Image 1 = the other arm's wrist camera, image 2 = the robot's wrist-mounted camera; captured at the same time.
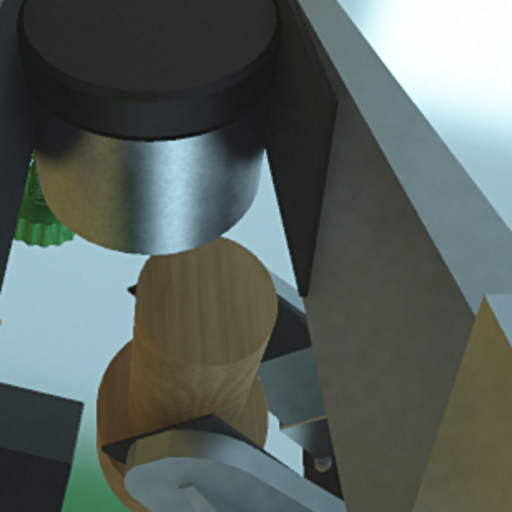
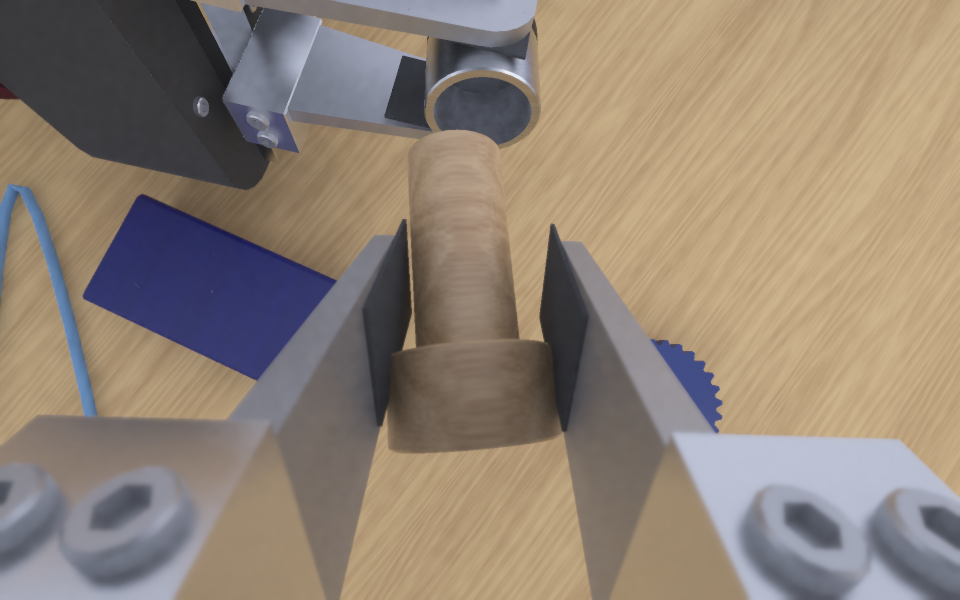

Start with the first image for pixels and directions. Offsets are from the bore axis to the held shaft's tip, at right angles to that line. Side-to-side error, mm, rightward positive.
8.4 mm

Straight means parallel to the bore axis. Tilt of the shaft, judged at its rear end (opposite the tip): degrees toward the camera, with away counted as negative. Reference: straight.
-5°

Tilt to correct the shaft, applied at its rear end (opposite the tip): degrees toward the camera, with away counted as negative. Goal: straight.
5°

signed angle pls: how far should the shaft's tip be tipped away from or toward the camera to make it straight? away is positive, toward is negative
+5°

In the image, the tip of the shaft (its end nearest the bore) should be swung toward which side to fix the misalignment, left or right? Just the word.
left

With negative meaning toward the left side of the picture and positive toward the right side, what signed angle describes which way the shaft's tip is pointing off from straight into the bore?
+3°

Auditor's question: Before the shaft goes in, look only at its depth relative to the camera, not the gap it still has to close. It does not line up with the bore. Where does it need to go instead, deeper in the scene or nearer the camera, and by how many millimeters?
Deeper in the scene, 6.8 mm

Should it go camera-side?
No.
